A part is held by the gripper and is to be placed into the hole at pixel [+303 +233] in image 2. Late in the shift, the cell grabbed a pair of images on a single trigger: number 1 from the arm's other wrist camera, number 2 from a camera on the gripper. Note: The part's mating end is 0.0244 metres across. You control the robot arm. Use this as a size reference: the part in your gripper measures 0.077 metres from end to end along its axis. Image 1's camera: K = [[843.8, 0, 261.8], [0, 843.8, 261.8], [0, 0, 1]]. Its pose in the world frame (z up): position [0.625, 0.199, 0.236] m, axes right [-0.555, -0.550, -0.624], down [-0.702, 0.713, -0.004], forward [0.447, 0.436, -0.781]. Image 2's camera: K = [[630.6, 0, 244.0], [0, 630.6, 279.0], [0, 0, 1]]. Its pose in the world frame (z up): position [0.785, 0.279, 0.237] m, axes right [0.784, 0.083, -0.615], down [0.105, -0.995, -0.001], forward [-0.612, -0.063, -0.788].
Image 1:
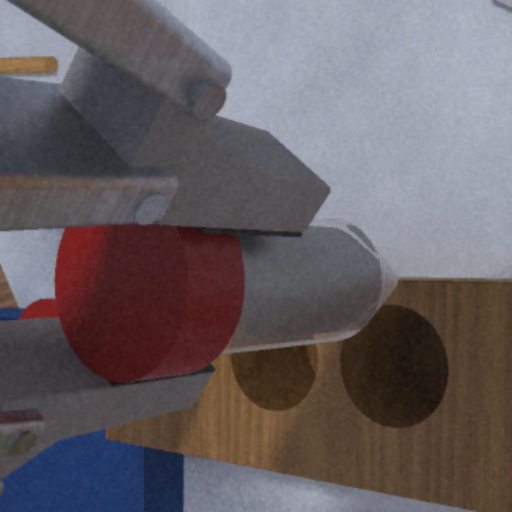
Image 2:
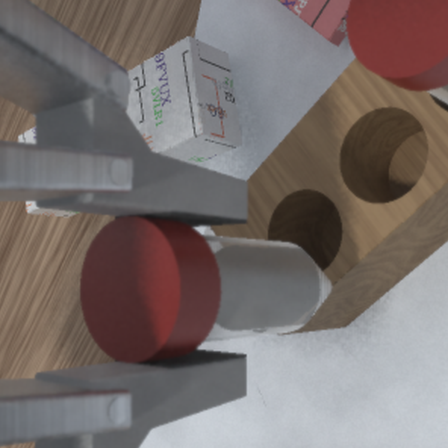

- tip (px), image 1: (385, 278)
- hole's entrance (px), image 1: (391, 366)
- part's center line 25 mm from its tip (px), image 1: (319, 279)
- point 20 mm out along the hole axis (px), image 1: (342, 375)
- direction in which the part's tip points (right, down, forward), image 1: [0.63, 0.01, 0.78]
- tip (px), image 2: (322, 286)
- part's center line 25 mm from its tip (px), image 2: (274, 287)
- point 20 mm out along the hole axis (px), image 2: (266, 229)
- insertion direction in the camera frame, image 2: [0.62, 0.00, 0.79]
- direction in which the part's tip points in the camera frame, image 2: [0.61, 0.00, 0.79]
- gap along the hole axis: 6 mm
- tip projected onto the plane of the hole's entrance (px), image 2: (333, 286)
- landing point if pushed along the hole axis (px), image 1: (399, 278)
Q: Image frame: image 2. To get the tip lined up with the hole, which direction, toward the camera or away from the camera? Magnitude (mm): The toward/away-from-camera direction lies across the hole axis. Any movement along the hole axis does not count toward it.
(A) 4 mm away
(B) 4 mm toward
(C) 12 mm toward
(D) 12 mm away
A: D
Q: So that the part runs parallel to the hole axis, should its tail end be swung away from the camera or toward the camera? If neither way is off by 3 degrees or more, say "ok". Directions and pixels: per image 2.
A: ok
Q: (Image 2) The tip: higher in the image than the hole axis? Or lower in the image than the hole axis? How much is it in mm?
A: 16 mm lower
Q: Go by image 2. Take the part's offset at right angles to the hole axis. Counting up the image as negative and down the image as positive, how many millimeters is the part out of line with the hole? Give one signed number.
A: +16 mm
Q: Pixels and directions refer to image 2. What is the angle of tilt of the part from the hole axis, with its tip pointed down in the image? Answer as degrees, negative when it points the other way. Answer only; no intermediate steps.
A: 0
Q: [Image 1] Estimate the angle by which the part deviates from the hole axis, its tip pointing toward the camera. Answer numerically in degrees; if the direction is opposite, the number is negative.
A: 0
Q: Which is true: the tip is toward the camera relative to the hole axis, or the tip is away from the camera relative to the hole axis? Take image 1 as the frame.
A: toward
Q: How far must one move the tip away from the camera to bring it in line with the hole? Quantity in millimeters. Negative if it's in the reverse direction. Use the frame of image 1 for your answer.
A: 5
